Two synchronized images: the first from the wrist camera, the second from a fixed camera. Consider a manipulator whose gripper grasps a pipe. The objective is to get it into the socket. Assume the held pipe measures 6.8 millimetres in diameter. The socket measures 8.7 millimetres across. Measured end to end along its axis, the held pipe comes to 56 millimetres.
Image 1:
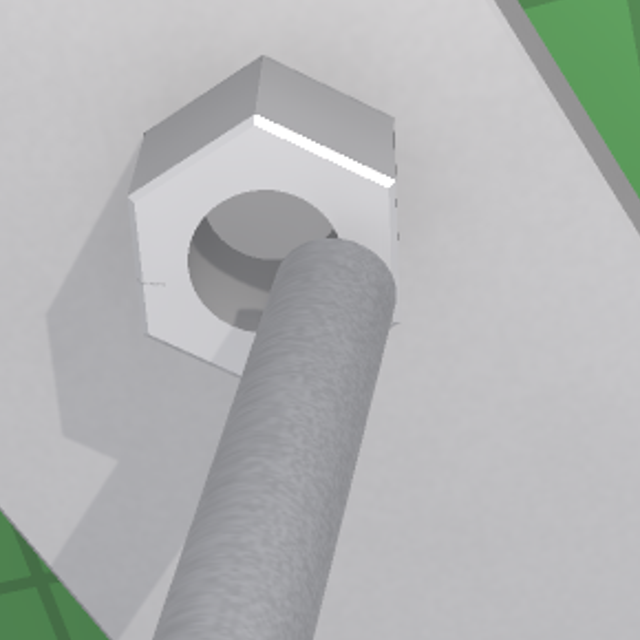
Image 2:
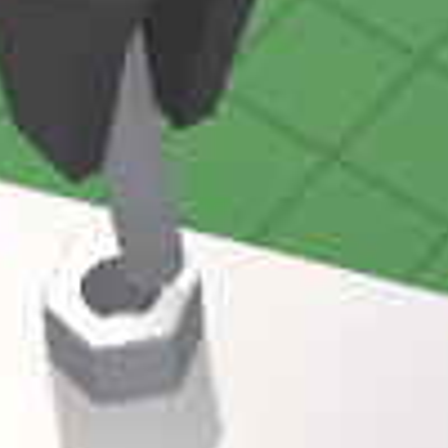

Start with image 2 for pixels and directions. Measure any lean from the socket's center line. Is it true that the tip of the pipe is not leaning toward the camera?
Yes
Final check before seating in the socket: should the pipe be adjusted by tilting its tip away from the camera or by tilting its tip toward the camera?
It should be adjusted by tilting its tip 11.0° toward the camera.
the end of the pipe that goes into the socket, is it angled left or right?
right
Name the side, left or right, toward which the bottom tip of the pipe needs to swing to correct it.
left
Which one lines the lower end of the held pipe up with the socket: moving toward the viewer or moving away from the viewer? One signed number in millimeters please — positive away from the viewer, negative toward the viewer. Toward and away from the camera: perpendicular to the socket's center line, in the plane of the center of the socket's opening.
-1.5
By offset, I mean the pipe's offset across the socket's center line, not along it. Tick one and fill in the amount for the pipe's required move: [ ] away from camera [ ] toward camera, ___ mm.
Toward camera, 1.5 mm
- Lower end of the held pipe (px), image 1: [335, 291]
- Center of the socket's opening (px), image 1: [265, 263]
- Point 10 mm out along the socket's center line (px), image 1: [256, 342]
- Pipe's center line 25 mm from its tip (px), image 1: [248, 589]
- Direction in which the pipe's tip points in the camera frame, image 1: [0.23, -0.63, 0.74]
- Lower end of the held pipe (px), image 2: [153, 260]
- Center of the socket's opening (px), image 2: [120, 287]
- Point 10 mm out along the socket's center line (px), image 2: [115, 231]
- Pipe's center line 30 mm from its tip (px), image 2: [127, 135]
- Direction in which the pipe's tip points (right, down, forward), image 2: [-0.01, 0.41, 0.91]
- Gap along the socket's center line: 2.2 mm
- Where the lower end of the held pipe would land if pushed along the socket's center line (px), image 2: [154, 273]
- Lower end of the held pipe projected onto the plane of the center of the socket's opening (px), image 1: [335, 274]
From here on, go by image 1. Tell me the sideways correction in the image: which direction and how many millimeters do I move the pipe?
Left, 4.0 mm
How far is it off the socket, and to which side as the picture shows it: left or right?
4.0 mm to the right
